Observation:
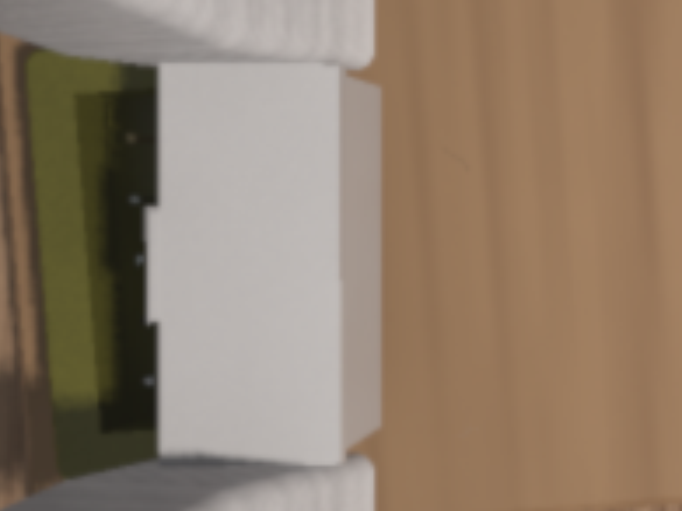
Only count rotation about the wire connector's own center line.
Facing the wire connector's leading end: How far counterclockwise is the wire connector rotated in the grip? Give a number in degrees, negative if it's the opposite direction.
0.0
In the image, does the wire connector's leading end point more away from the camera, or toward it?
away
